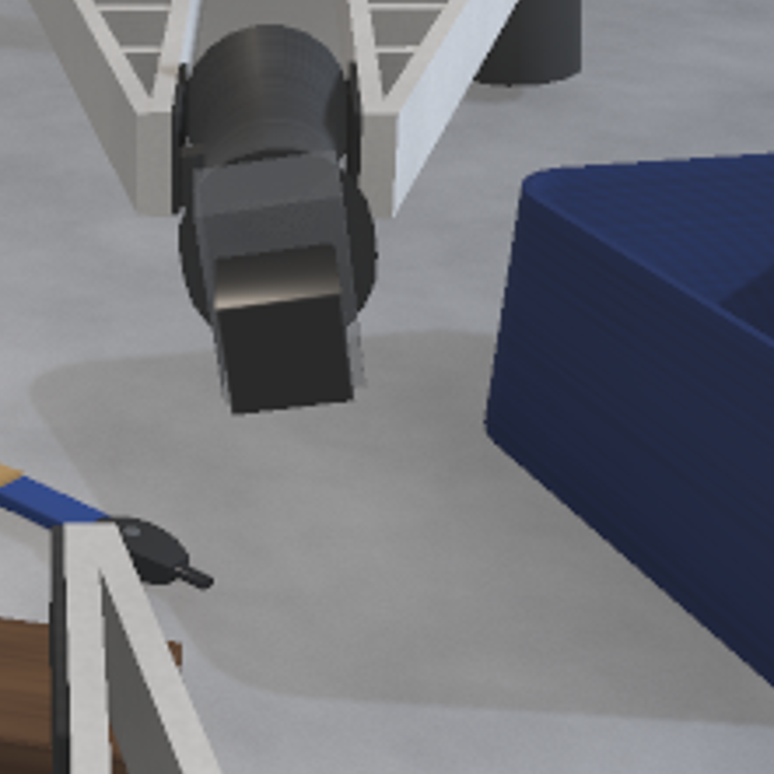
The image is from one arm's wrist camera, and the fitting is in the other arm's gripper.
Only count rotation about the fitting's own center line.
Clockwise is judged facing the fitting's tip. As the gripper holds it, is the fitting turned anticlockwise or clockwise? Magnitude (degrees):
Anticlockwise, 9 degrees

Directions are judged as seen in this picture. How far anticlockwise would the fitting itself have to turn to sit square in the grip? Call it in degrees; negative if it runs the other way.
-9

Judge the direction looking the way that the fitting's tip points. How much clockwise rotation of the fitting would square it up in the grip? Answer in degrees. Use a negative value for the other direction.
-9

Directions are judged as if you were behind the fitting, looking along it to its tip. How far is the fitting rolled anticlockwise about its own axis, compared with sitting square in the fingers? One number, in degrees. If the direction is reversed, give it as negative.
-9
